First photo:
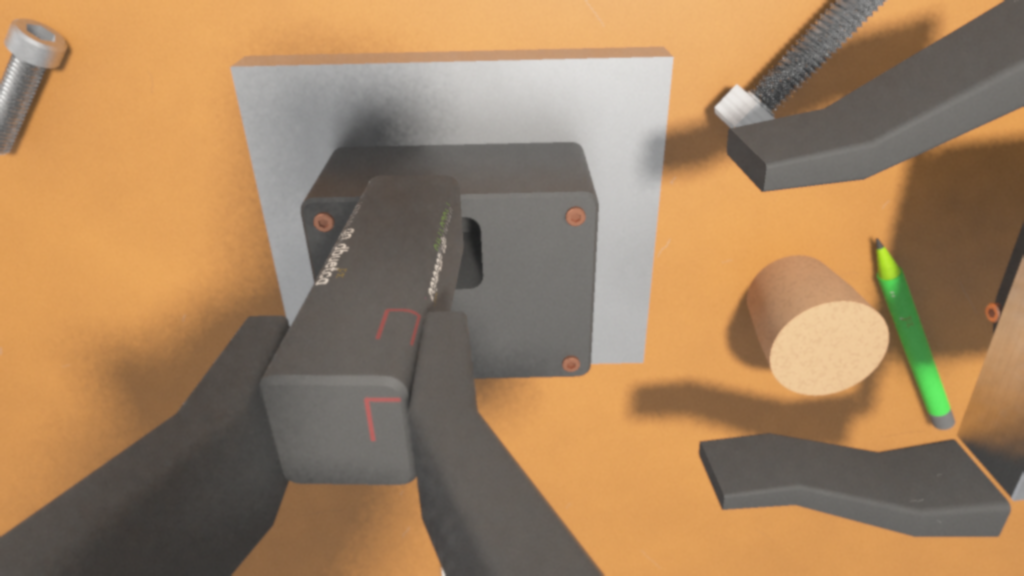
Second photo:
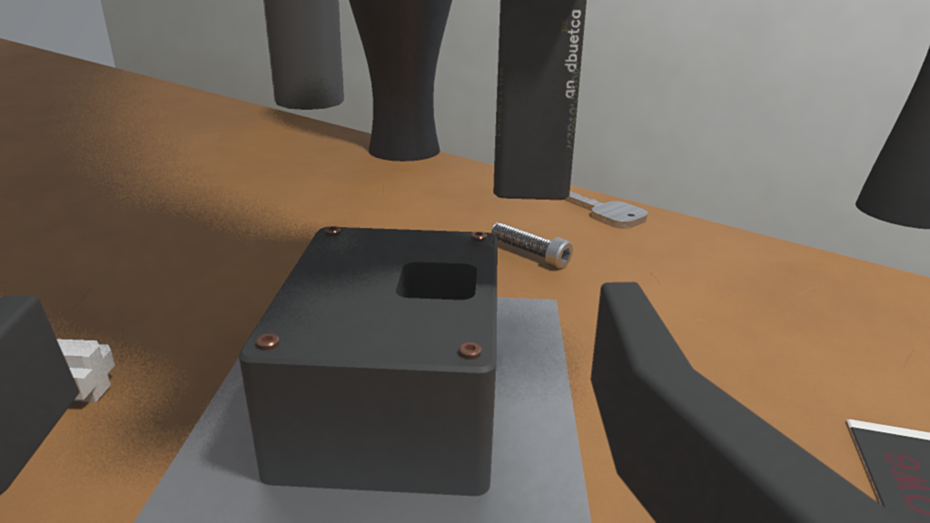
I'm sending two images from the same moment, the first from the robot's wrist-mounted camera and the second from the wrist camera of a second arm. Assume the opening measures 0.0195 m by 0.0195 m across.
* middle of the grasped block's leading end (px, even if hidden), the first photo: (417, 216)
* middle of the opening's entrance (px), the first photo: (441, 254)
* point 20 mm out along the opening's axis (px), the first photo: (434, 299)
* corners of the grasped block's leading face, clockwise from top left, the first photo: (371, 178), (455, 177), (460, 252), (381, 252)
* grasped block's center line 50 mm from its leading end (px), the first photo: (358, 381)
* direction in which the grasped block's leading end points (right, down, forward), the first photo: [0.04, -0.52, 0.85]
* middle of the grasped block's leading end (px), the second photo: (529, 189)
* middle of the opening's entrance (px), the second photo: (437, 279)
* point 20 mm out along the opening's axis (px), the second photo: (437, 205)
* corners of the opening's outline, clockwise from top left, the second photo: (404, 261), (477, 264), (474, 300), (393, 297)
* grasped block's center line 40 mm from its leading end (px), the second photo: (541, 5)
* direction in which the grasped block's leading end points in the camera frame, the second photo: [-0.02, 0.91, 0.41]
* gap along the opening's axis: 2.5 cm
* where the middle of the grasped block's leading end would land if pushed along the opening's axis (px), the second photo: (523, 281)
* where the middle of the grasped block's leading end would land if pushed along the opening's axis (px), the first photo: (429, 168)
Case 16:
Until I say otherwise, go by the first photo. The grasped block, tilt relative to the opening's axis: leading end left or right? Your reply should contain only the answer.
right
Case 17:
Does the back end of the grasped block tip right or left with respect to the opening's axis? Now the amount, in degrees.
left, 3°
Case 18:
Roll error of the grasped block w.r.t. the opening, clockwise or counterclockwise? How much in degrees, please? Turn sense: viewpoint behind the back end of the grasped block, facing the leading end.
0°
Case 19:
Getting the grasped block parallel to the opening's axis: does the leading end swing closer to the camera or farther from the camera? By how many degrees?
farther, 1°
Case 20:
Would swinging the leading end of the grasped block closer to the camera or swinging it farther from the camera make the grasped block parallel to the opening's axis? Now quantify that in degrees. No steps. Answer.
farther, 1°
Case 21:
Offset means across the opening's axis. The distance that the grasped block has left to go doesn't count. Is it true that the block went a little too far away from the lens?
No
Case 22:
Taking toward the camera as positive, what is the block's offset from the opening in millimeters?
21 mm
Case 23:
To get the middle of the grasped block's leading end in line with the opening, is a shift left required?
no
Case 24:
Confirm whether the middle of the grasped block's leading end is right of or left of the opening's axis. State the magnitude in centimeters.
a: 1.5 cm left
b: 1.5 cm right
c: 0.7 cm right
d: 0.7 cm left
d
